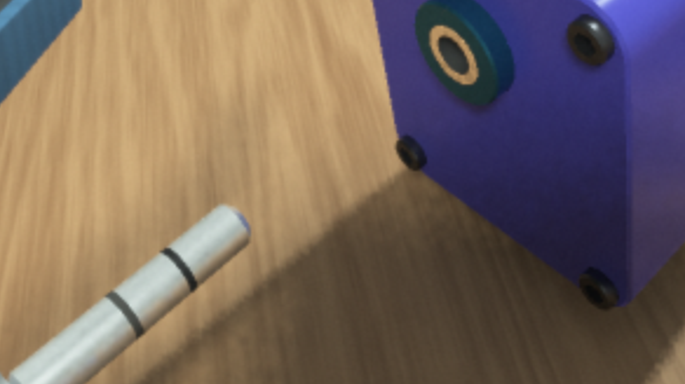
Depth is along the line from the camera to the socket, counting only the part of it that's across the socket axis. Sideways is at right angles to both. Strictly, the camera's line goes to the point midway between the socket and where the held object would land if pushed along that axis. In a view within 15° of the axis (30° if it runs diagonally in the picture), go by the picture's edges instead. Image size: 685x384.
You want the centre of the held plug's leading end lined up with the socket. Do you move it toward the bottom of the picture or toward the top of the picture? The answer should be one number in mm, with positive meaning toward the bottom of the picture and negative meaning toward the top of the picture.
-1.1
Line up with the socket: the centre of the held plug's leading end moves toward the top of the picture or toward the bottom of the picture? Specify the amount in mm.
1.1 mm up
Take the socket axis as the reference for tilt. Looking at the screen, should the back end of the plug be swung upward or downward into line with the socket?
upward
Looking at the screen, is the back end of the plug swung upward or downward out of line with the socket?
downward
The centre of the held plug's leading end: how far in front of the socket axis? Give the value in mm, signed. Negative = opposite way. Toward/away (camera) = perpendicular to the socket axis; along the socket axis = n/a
-4.1
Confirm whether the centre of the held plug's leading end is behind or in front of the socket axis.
behind
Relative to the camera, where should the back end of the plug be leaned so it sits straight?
Away from the camera
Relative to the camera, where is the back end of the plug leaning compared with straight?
Toward the camera
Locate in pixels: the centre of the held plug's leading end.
(239,219)
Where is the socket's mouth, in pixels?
(453,55)
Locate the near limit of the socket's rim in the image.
(462,48)
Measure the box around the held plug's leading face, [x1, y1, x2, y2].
[228, 205, 250, 233]
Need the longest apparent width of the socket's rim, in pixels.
46
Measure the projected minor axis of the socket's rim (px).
22
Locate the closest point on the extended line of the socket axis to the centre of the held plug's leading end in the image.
(241,207)
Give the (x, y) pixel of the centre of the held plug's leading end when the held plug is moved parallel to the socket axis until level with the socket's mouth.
(447,68)
